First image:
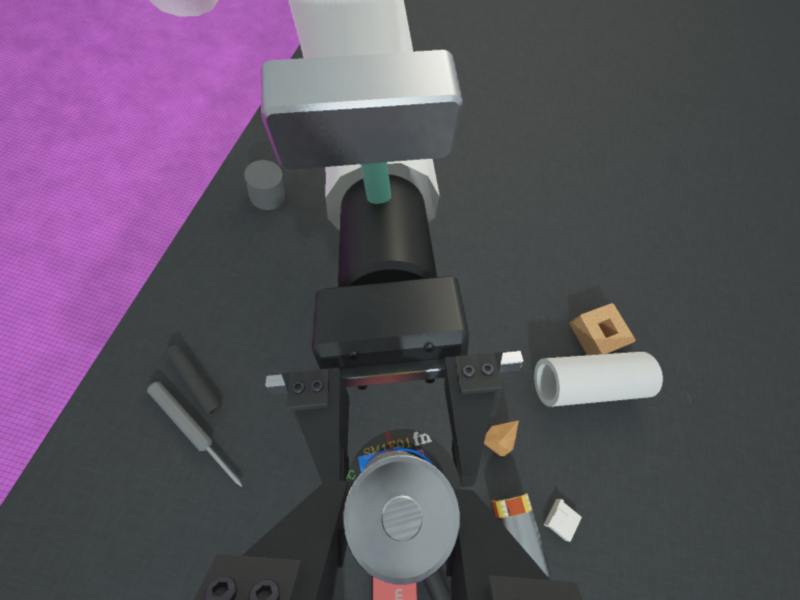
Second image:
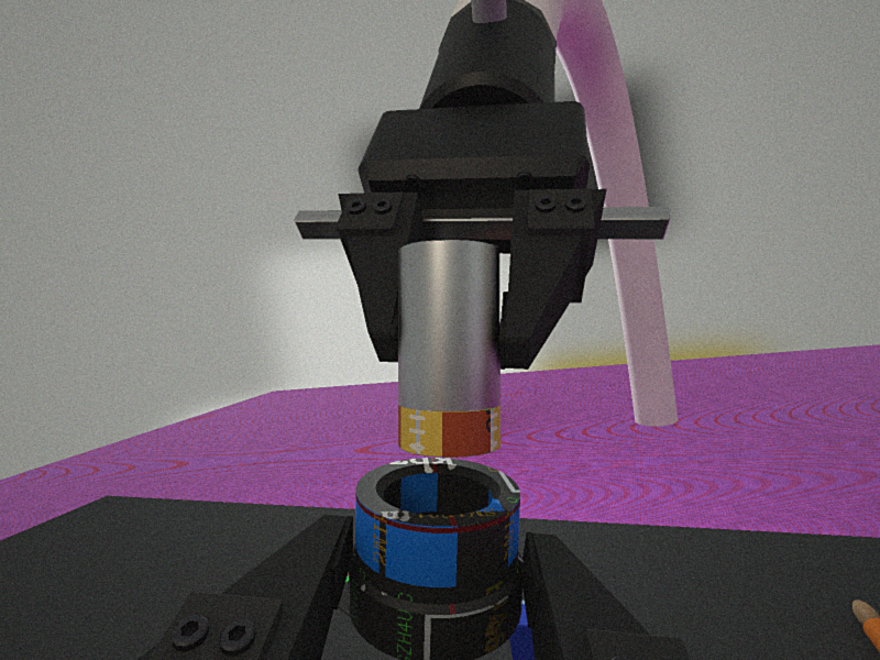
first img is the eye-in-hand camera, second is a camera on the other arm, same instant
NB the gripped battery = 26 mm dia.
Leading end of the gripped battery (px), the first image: (395,491)
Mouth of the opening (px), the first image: (402,488)
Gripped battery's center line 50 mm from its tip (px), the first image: (401,517)
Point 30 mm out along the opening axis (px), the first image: (403,489)
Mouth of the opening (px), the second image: (438,486)
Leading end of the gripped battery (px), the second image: (449,445)
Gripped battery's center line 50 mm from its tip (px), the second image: (448,249)
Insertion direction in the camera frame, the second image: [-0.03, 1.00, 0.07]
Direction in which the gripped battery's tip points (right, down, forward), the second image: [0.00, 1.00, -0.02]
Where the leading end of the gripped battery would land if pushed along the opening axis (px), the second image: (448,485)
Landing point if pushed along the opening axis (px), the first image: (395,491)

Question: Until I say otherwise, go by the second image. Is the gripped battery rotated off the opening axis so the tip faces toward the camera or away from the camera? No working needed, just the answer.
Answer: Toward

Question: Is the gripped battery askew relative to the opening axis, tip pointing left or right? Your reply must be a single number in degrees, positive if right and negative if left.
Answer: 1.8
